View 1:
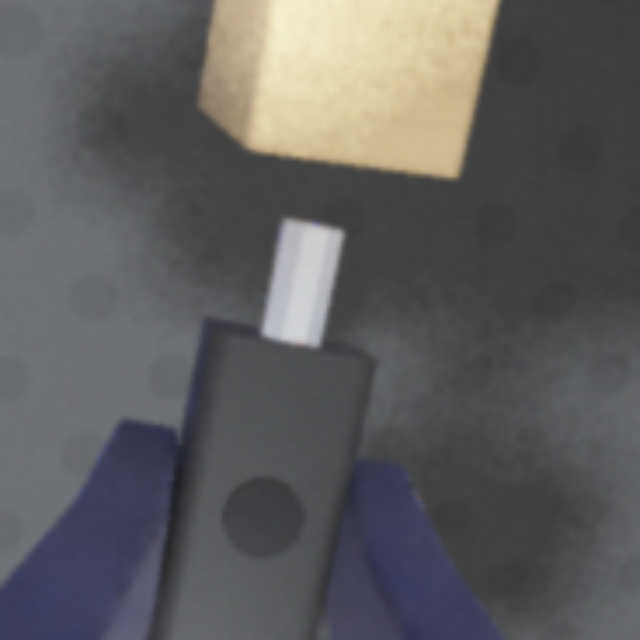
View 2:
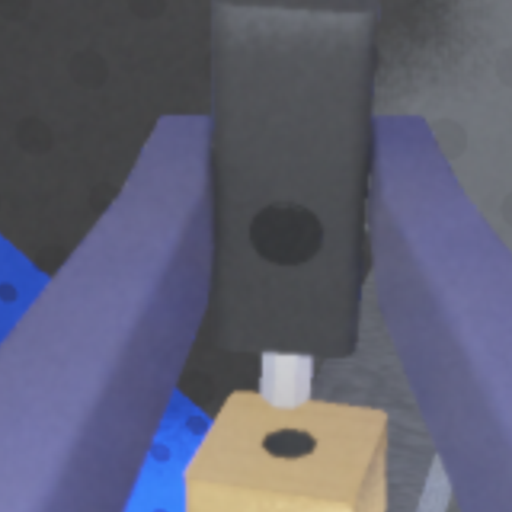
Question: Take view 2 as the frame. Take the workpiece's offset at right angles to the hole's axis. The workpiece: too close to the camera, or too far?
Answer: Too close
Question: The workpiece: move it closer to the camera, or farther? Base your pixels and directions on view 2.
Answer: Farther
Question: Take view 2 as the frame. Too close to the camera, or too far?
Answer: Too close.
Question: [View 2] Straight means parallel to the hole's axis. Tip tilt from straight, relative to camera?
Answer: 10° away from the camera.
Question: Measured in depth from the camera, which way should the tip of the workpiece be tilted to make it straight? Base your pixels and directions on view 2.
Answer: Toward the camera
